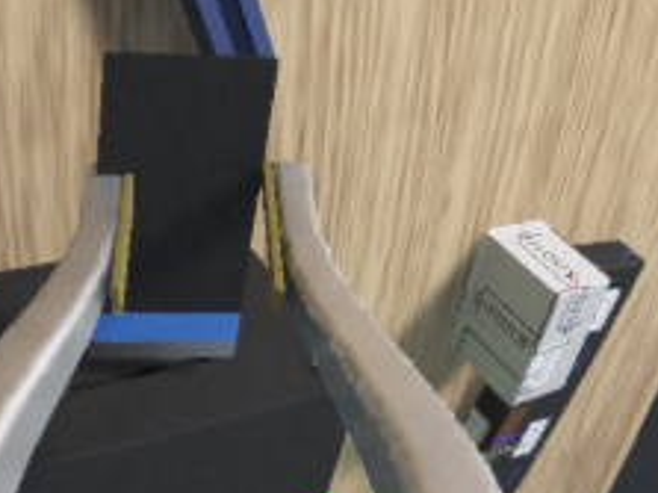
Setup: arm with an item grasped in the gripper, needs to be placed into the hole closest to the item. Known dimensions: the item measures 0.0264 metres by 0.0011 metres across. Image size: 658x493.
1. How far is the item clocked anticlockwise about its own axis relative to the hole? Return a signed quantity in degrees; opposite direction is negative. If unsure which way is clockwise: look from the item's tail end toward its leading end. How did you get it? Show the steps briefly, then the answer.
Across its leading end, its midline runs from [87, 356] to [232, 355]
Matched to the hole, that would run from [91, 371] to [226, 340]
So it's rolled about 18° clockwise
Final answer: -18
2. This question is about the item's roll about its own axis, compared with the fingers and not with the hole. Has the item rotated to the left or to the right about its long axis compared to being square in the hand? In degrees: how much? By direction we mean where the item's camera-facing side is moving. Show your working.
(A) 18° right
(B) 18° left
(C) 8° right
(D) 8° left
Across its leading end, its midline runs from [87, 356] to [232, 355]
Square in the fingers, that would run from [87, 349] to [233, 361]
So it's rolled about 8° to the right
Final answer: C
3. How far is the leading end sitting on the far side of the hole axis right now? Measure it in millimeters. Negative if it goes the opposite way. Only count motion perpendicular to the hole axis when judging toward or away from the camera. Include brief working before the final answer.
Leading end at [160, 356], hole at [140, 372]
Gap along the axis ≈ 5.8 mm
Pushed straight in, it lands at [158, 378]
Its miss has a component of 4.6 px nearer to the camera
Scale that way ≈ 3.71 px/mm
Offset = 4.6 / 3.71 = 1.2 mm
Final answer: -1.2
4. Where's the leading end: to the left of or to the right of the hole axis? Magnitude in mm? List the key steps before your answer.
Leading end at [160, 356], hole at [140, 372]
Gap along the axis ≈ 5.8 mm
Pushed straight in, it lands at [158, 378]
Its miss has a component of 18.1 px to the right
Scale that way ≈ 5.44 px/mm
Offset = 18.1 / 5.44 = 3.3 mm
Final answer: Right, 3.3 mm
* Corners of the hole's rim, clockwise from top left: [69, 384], [204, 353], [209, 360], [72, 391]
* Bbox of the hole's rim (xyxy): [69, 353, 209, 391]
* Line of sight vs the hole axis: 46°
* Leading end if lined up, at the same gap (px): [142, 349]
